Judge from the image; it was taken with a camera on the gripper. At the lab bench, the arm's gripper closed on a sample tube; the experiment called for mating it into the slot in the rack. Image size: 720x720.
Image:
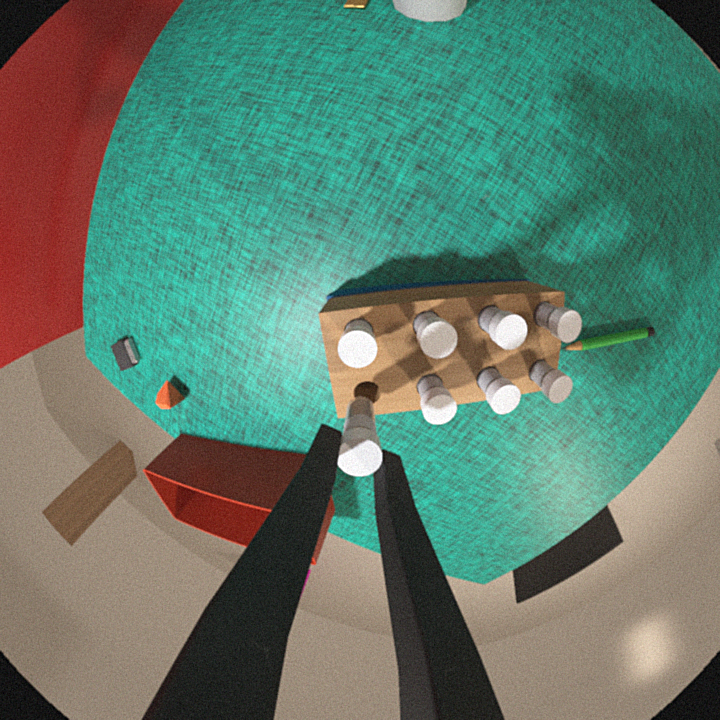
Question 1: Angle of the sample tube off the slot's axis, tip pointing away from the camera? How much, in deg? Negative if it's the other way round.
8

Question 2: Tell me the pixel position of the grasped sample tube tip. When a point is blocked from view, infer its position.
(360, 408)

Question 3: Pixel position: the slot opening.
(367, 393)

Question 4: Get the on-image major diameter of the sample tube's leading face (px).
25 px

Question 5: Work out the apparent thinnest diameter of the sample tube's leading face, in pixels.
22 px

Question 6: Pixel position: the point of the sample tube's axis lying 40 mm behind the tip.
(359, 449)

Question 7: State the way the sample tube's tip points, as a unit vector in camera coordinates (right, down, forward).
[0.01, -0.24, 0.97]

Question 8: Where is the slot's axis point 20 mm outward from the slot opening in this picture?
(367, 412)

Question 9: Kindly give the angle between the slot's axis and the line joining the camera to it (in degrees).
29°

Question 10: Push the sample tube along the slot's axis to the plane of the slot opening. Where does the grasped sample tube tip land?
(360, 393)

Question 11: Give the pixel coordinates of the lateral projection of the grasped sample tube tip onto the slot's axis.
(367, 408)
